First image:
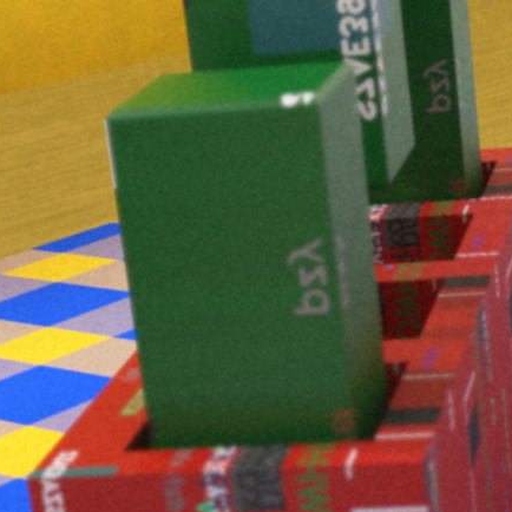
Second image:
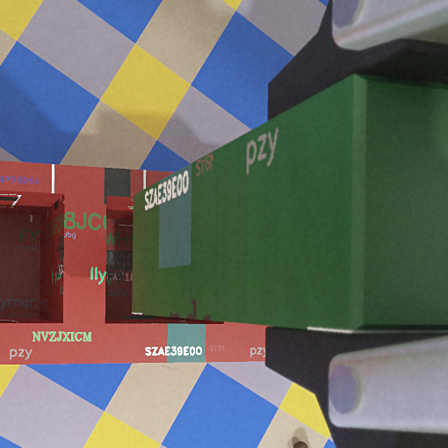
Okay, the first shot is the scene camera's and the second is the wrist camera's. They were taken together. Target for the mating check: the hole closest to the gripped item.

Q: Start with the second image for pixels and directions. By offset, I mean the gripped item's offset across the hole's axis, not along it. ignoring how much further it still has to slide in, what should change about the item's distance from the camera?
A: make it farther
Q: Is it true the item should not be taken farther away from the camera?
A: No
